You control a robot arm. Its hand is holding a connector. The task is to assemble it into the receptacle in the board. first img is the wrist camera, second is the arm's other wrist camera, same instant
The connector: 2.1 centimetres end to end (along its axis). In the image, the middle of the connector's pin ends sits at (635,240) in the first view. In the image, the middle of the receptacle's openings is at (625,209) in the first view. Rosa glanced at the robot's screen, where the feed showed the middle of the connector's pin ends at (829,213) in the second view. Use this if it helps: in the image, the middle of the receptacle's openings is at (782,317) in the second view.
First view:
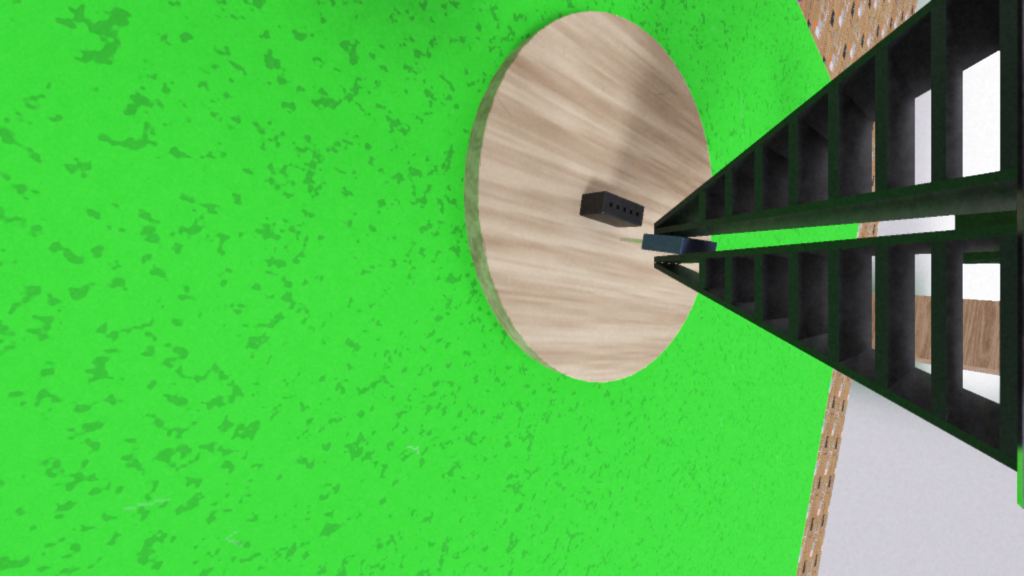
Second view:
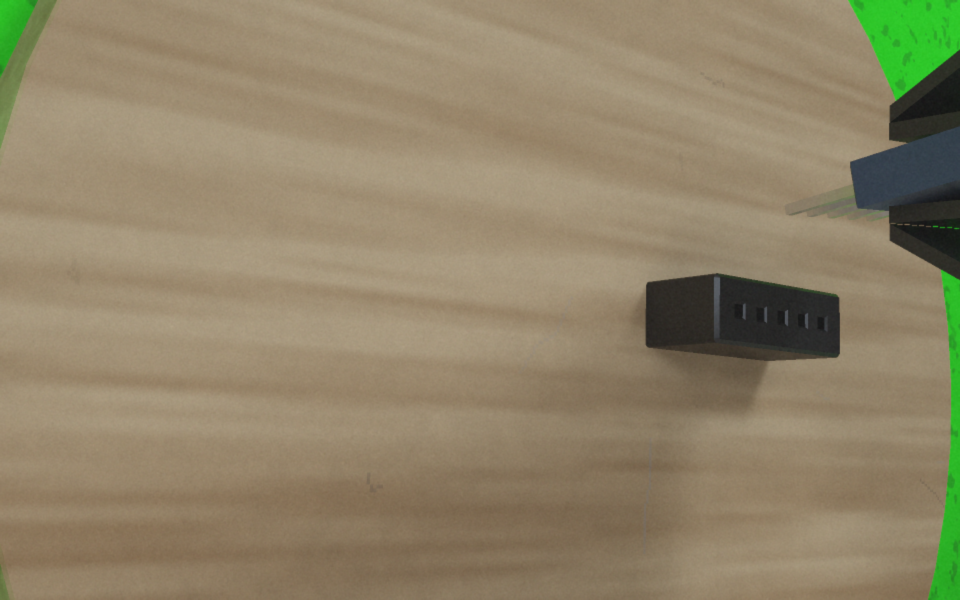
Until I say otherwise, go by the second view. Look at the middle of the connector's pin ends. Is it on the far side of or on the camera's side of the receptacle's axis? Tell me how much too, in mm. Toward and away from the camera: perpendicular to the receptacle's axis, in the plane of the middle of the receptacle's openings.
Far side, 2.3 mm

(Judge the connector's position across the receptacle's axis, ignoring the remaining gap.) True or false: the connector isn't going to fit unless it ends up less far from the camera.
True

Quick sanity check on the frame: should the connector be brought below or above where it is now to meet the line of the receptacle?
Below

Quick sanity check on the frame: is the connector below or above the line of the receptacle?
Above

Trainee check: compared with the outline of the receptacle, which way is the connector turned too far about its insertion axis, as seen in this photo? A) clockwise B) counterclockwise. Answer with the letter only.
B

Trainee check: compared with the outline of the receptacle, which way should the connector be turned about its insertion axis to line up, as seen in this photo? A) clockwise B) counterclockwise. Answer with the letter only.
A
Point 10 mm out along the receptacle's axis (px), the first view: (652,206)
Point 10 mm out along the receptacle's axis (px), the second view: (864,310)
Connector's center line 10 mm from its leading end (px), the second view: (916,188)
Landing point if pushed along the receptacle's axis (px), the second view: (784,220)
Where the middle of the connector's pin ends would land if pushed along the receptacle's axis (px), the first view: (620,241)

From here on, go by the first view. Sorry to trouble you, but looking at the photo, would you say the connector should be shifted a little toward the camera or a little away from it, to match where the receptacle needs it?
away
